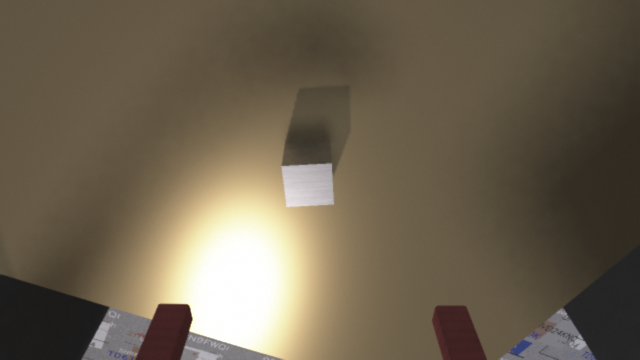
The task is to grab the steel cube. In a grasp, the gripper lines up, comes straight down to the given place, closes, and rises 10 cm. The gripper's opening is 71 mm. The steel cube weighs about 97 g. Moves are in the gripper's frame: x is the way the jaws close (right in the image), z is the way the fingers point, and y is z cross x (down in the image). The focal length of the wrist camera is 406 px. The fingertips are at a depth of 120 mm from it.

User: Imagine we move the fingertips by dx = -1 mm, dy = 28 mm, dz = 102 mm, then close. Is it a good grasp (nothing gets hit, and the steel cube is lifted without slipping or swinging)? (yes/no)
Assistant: no
